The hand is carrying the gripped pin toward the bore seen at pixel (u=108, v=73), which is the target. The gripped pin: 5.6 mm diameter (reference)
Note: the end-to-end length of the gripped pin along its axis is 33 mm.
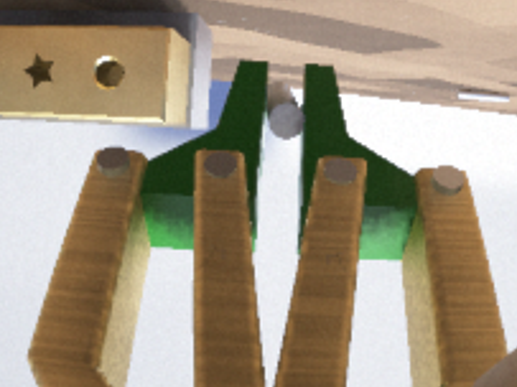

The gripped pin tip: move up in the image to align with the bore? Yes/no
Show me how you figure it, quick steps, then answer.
Tip at [278, 94], bore at [108, 73]
Gap along the axis ≈ 2.0 mm
Pushed straight in, it lands at [278, 95]
Its miss has a component of 24.3 px down in the image
Scale that way ≈ 4.75 px/mm
Offset = 24.3 / 4.75 = 5.1 mm
Final answer: yes

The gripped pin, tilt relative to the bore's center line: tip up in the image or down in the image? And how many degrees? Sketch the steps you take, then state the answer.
Tip at [278, 94]
30 mm back along its center line: [285, 118]
If it were straight, that would be at [276, 85]
The difference has a component of 32.7 px down in the image
At about 6.34 px/mm, that's 32.7 / 6.34 = 5.2 mm
Its tail end leans asin(5.2 / 30) = 10° that way, so its tip points up in the image
Final answer: 10° up

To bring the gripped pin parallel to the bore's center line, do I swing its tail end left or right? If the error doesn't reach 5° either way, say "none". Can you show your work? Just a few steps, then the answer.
Tip at [278, 94]
30 mm back along its center line: [285, 118]
If it were straight, that would be at [276, 85]
The difference has a component of 9.1 px right
At about 6.36 px/mm, that's 9.1 / 6.36 = 1.4 mm
Its tail end leans asin(1.4 / 30) = 3° that way, so its tip points left
Final answer: none
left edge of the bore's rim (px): [94, 73]
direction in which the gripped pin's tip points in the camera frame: [-0.09, -0.22, 0.97]
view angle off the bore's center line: 17°
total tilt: 10°
